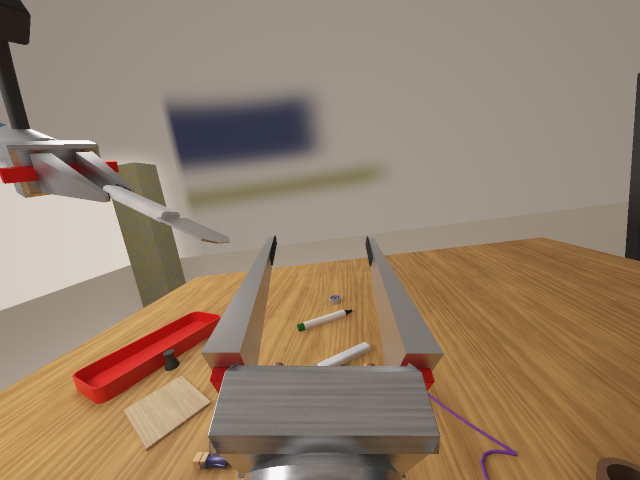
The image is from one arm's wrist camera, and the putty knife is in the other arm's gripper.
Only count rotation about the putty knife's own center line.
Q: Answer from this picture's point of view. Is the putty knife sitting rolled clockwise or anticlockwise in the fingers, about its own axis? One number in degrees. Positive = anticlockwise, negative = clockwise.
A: -18
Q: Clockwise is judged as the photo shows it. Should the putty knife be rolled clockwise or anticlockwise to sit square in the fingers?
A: Anticlockwise
